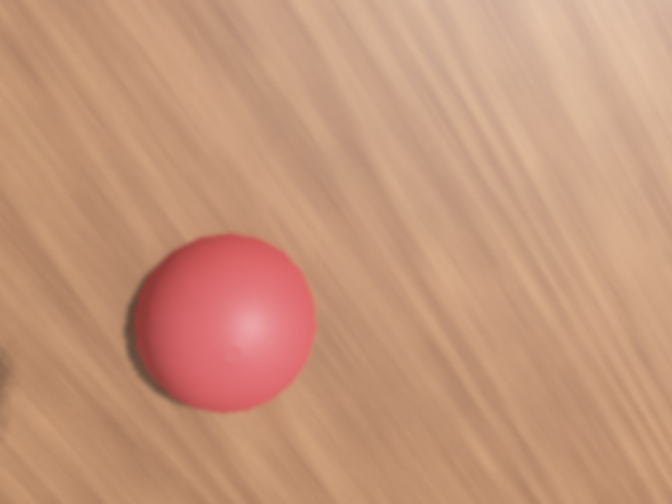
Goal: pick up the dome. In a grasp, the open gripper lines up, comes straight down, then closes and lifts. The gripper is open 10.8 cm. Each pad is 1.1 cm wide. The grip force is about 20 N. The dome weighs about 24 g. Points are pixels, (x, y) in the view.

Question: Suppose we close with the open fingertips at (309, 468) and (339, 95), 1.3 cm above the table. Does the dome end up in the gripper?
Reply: No.
